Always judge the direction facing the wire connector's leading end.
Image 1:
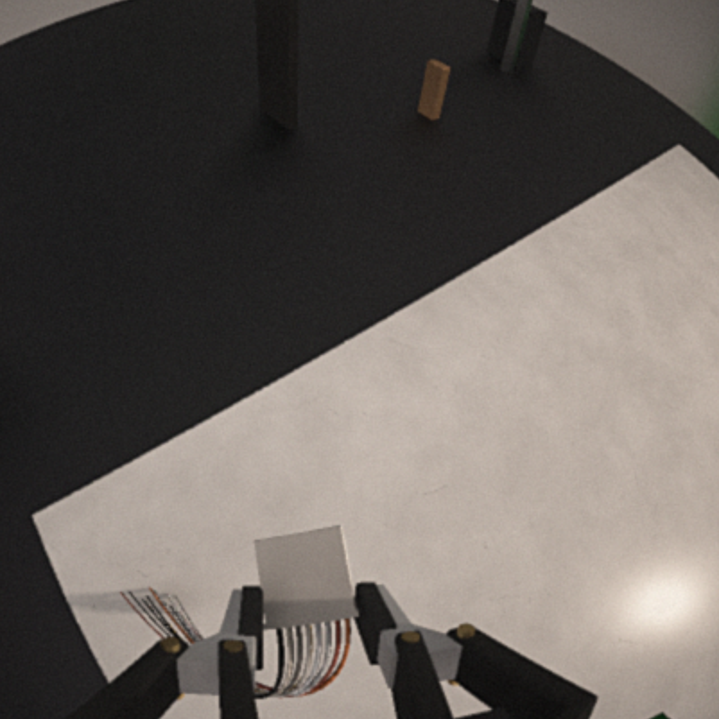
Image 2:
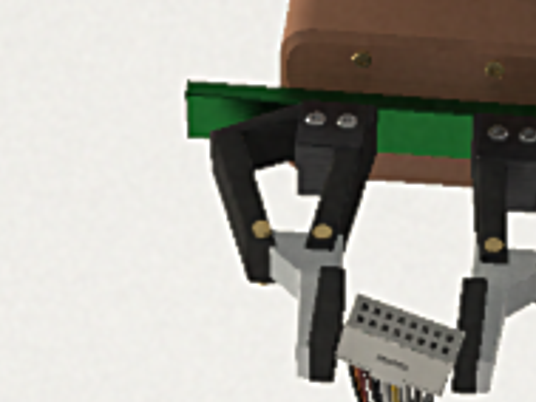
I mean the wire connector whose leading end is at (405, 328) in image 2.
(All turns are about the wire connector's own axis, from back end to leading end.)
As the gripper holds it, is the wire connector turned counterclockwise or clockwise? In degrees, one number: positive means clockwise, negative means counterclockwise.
+14

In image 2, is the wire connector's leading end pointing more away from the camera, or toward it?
Toward
